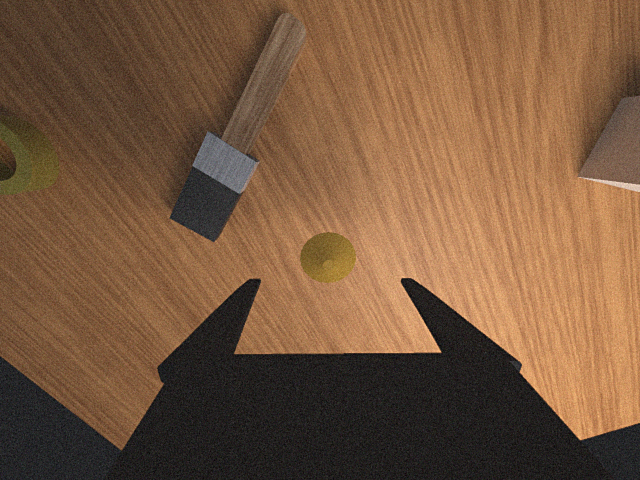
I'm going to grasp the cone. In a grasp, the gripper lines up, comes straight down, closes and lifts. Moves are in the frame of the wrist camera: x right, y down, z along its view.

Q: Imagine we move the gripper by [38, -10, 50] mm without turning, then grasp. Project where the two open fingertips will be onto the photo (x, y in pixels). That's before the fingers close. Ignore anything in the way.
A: [321, 258] and [427, 258]

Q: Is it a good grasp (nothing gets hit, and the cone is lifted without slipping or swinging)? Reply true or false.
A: false
